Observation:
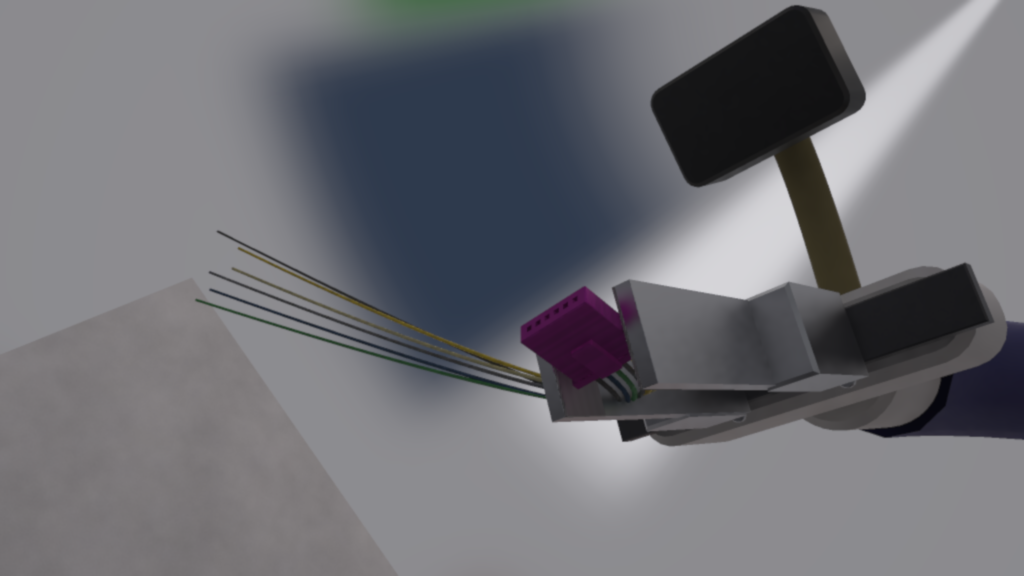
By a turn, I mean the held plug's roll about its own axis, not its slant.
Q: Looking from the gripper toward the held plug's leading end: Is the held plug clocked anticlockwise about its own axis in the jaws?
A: no
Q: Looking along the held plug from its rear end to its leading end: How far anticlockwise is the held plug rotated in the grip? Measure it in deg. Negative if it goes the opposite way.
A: -9
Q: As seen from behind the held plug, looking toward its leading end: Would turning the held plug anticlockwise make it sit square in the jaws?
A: yes
